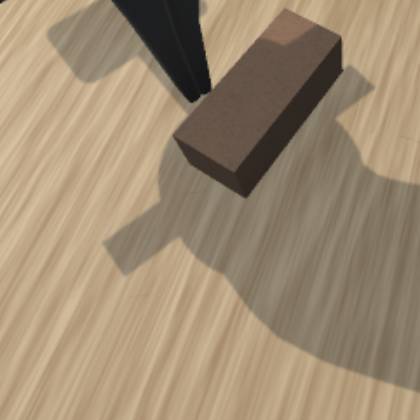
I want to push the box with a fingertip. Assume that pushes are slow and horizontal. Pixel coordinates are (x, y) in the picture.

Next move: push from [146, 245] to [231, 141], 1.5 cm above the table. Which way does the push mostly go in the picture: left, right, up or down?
up

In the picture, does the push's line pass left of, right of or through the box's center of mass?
Through it

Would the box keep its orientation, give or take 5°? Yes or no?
Yes
